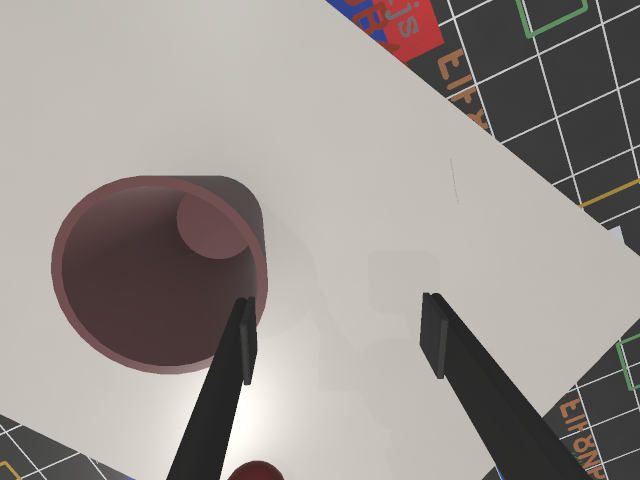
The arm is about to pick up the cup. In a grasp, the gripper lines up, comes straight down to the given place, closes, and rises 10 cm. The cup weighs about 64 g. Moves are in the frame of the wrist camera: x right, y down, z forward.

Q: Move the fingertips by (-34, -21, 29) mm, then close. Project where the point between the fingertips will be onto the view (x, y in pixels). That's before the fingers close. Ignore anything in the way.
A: (245, 251)

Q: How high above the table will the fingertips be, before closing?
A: 81 mm

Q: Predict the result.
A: It's held firmly, and lifts cleanly.
